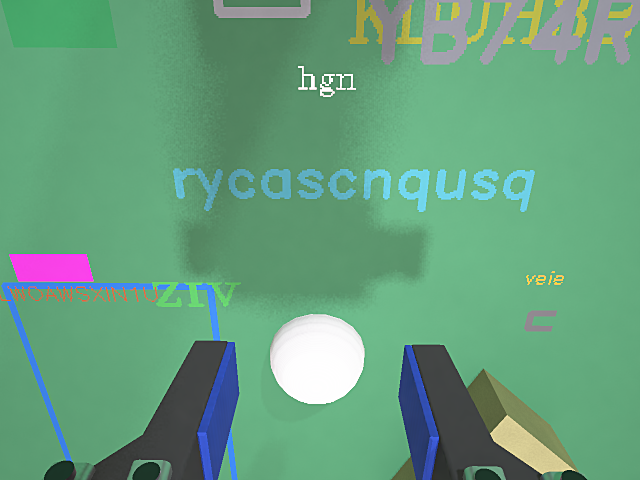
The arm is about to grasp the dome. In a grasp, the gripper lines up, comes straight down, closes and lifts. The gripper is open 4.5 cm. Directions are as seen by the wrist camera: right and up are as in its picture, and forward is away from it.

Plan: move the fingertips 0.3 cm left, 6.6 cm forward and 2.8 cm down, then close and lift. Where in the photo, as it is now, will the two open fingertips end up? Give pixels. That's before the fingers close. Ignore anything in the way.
[260, 383] and [363, 385]

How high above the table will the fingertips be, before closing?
2.1 cm

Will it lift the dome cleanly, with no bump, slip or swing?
No

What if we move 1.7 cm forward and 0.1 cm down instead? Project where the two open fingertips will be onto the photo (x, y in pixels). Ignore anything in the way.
[248, 355] and [390, 357]

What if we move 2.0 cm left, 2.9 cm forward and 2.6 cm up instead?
[195, 267] and [325, 270]

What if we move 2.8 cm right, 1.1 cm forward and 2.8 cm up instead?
[336, 262] and [484, 265]

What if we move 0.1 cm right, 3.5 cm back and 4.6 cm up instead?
[204, 182] and [441, 186]

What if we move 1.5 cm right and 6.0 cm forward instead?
[302, 323] and [408, 325]

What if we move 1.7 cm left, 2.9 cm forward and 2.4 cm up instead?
[205, 272] and [335, 274]

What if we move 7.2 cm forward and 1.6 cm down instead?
[269, 353] and [369, 355]
